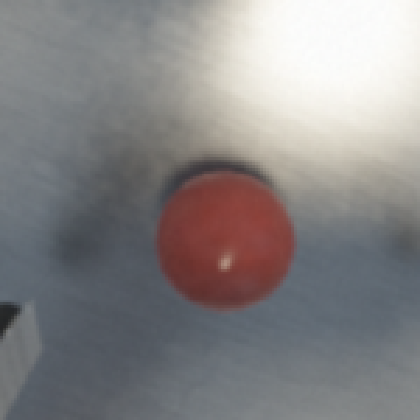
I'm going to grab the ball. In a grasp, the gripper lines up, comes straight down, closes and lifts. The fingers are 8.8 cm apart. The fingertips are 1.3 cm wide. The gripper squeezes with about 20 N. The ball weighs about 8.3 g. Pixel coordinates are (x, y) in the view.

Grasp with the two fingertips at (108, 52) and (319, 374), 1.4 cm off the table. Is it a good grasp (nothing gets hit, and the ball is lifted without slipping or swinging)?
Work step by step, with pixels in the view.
Way in: clear.
The fingers overlap it by 1.6 cm from their tips.
Width at the pads: 2.9 cm
Once gripped, the pads press on it head-on.
Weight: about 8.3 g
Center of mass: (225, 241), 0.1 cm horizontally from the middle of where it's gripped
The pads can hold that.
Answer: Yes.
